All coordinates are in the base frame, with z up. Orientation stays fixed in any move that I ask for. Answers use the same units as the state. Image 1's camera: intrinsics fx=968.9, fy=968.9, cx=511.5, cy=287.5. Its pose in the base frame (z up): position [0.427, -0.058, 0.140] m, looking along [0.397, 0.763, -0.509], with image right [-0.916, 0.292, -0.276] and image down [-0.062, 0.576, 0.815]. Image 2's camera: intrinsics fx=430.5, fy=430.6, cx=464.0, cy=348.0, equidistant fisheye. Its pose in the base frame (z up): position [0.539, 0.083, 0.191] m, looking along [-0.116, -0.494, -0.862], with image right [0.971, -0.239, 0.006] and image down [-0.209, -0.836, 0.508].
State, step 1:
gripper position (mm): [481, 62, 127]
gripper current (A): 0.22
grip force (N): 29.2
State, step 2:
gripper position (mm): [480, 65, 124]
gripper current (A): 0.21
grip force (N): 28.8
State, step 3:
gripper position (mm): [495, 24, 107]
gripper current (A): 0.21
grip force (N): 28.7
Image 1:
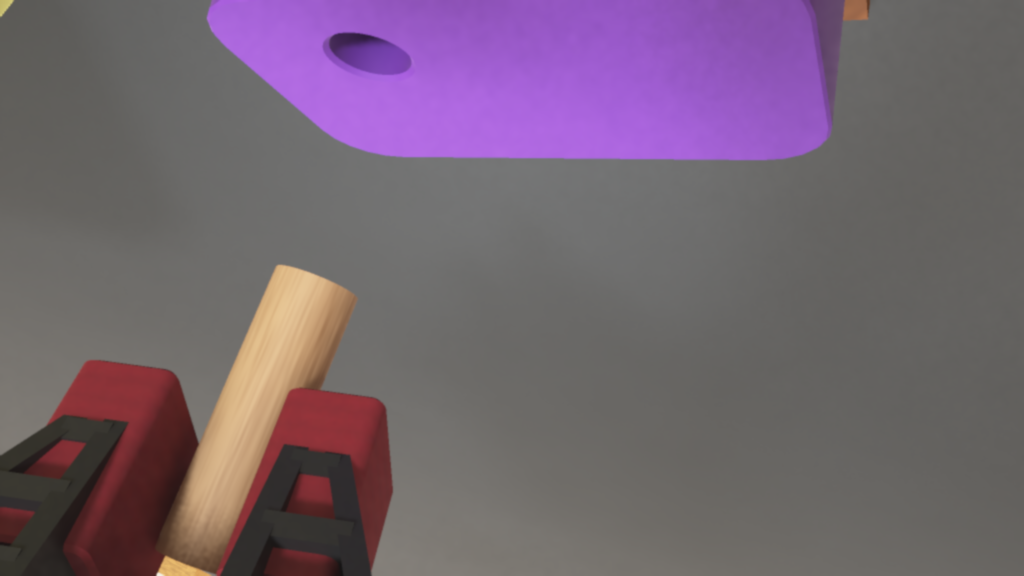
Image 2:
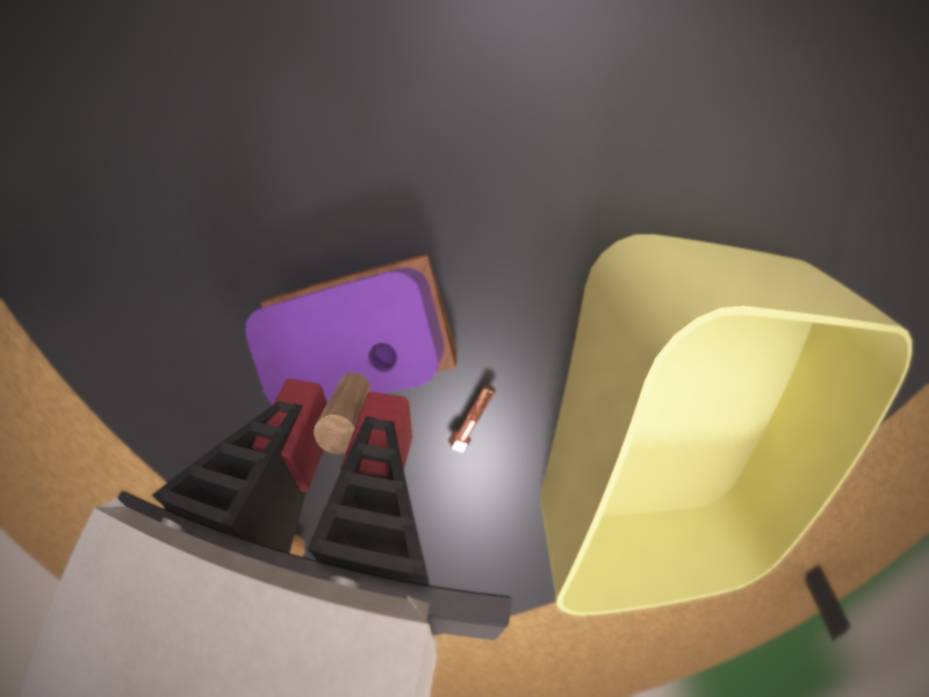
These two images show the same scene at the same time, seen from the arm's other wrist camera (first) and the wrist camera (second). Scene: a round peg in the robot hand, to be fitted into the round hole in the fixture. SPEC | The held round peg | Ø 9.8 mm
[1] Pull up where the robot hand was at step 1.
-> [481, 62, 127]
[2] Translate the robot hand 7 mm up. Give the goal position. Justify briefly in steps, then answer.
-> Now at [495, 24, 107]
Move by [0, 0, 7]
x: 495 + 0 = 495
y: 24 + 0 = 24
z: 107 + 7 = 114
So: [495, 24, 114]
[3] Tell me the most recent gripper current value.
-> 0.21 A
